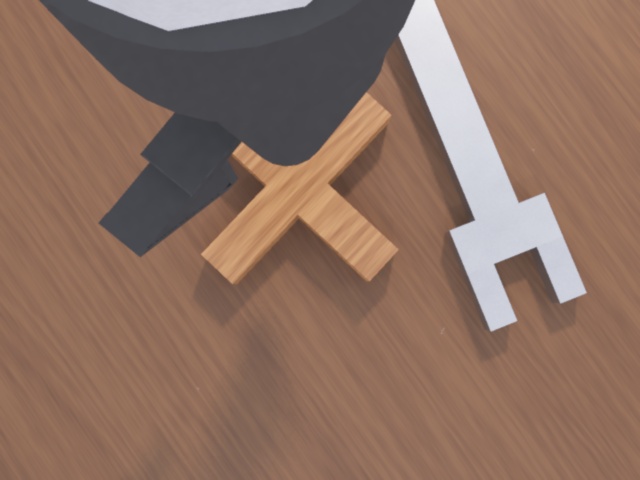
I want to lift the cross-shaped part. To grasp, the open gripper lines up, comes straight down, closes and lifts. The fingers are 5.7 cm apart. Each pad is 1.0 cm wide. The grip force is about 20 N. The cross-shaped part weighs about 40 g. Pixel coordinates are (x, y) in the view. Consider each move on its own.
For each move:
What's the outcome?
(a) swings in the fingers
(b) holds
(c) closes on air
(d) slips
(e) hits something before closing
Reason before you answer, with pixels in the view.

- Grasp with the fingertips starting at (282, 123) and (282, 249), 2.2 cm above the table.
Way in: clear.
Between the pads: nothing. They close 0.4 cm short of it.
Answer: c

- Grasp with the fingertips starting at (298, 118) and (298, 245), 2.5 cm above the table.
Way in: clear.
Between the pads: nothing. They close 0.7 cm short of it.
Answer: c
